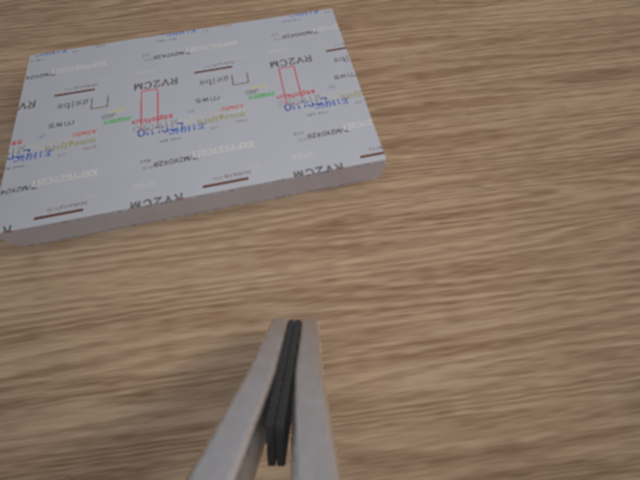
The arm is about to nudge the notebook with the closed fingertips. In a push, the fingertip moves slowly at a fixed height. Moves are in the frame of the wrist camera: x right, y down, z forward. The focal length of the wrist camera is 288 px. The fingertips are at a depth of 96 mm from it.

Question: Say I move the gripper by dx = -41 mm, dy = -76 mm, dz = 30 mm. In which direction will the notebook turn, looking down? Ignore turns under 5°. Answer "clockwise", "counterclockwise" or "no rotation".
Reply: no rotation
